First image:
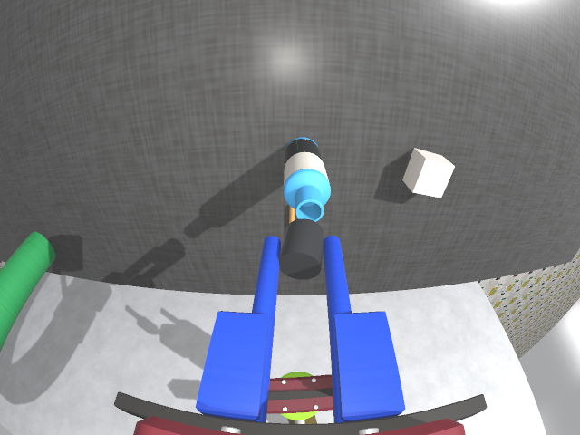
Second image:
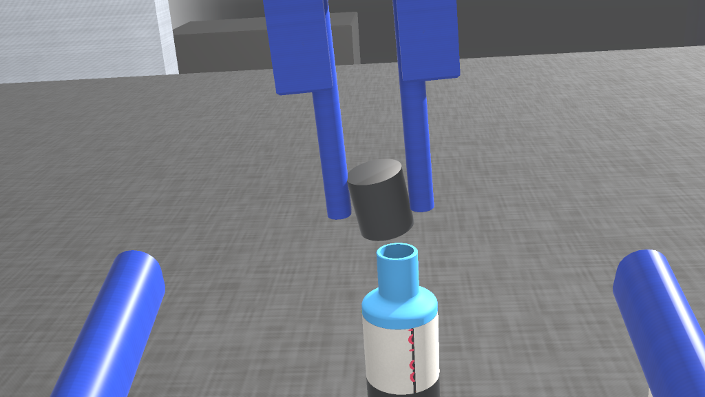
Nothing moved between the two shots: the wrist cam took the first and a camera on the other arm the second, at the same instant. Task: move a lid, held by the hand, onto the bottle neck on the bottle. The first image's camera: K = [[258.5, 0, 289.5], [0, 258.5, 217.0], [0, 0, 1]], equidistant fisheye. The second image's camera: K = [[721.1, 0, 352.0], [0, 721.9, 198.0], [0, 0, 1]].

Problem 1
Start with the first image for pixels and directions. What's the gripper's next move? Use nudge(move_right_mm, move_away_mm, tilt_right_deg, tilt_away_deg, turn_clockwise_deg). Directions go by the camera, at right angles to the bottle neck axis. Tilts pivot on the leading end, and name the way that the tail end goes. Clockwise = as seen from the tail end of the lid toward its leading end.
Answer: nudge(3.6, -4.5, 10, -5, 0)
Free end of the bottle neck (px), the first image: (309, 212)
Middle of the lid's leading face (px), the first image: (305, 232)
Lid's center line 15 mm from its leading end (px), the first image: (301, 254)
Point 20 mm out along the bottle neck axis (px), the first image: (312, 234)
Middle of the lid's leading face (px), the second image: (387, 226)
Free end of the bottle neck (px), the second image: (396, 251)
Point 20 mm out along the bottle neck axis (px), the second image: (394, 202)
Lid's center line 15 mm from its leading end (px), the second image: (378, 191)
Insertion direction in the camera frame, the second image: [0.06, 0.93, 0.35]
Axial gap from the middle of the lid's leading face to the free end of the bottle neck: 1.23 cm
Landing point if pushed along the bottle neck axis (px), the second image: (388, 257)
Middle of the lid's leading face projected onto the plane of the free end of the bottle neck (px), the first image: (304, 219)
